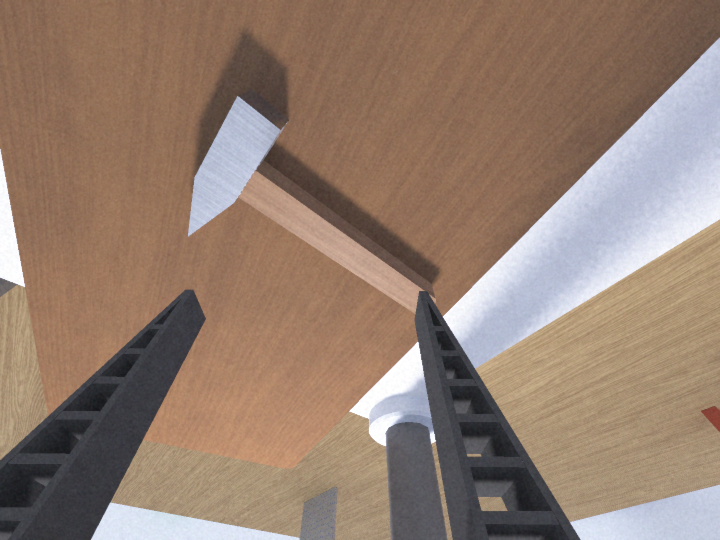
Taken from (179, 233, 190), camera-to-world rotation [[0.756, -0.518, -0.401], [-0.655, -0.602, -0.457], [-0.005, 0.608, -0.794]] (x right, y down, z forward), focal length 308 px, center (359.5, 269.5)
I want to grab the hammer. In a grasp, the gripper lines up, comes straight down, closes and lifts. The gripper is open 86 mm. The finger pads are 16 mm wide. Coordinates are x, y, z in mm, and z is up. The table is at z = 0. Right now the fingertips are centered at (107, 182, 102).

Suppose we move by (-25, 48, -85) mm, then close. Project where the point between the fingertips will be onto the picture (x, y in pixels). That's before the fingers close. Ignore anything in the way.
(237, 177)

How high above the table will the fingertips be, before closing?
17 mm

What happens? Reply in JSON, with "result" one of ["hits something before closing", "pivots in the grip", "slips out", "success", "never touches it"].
{"result": "success"}

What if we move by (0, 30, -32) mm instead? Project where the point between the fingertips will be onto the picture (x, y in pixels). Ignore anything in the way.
(267, 215)

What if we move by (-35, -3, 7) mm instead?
(255, 358)

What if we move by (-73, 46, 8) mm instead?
(96, 341)
